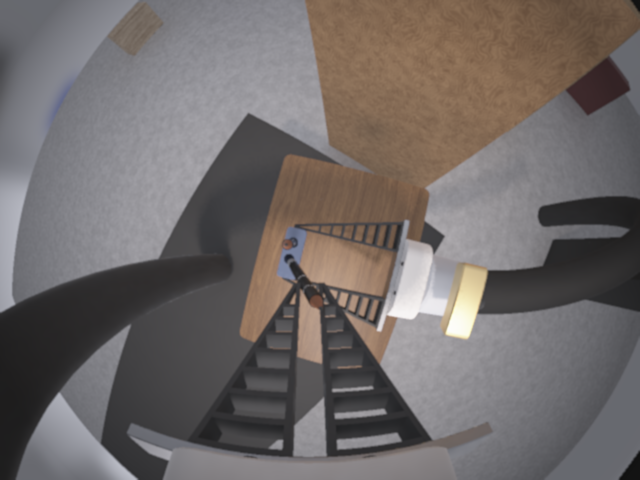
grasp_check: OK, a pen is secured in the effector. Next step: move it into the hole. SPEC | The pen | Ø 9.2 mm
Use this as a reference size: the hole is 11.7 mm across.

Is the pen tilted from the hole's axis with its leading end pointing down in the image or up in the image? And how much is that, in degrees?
Up, 9°
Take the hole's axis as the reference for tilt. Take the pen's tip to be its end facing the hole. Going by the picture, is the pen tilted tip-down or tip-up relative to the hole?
tip-up
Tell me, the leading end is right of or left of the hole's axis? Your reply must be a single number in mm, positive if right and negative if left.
5
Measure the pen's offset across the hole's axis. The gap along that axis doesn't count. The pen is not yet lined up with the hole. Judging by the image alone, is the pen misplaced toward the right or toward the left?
Toward the right
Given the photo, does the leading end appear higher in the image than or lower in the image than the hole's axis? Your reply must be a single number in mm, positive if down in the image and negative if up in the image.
1
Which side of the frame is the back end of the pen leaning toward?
Right
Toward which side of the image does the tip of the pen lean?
Left
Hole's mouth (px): [289, 259]
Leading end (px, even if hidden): [291, 262]
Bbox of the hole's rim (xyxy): [283, 253, 294, 264]
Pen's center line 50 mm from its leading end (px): [301, 278]
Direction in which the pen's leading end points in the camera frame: [-0.22, -0.13, 0.97]
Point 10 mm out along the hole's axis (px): [288, 259]
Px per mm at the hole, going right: 0.9
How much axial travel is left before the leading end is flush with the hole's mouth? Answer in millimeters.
Unclear when looking along the axis: about 19 to 48 mm. A look from the side would help.
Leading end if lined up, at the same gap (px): [286, 261]
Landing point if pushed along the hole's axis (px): [293, 260]
